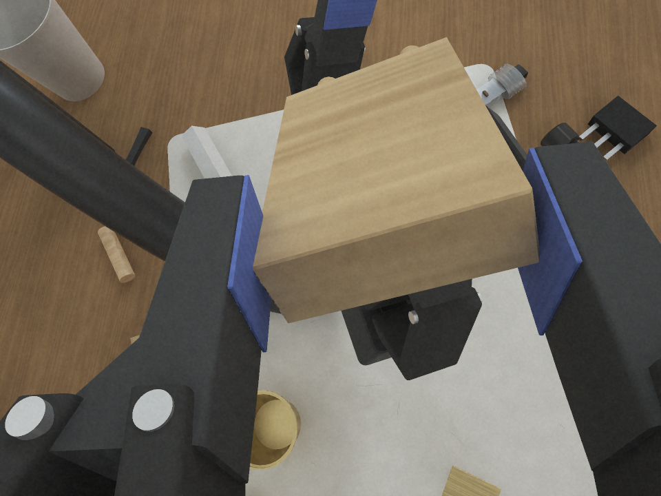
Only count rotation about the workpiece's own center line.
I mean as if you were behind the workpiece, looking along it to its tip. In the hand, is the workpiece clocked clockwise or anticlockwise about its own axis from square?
anticlockwise

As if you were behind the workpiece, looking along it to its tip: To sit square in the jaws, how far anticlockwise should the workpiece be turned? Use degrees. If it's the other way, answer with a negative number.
-14
